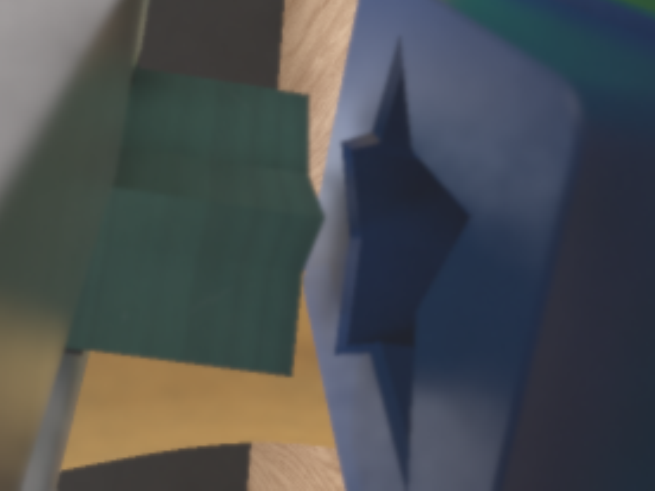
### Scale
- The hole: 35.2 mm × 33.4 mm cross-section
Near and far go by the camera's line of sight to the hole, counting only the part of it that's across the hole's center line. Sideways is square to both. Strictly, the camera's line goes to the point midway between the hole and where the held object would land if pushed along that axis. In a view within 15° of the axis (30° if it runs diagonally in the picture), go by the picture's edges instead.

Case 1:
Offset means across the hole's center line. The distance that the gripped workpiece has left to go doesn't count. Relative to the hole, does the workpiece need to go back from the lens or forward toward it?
Forward toward the lens, 20.2 mm.
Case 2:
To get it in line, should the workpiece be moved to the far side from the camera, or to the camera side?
To the camera side, 20.2 mm.
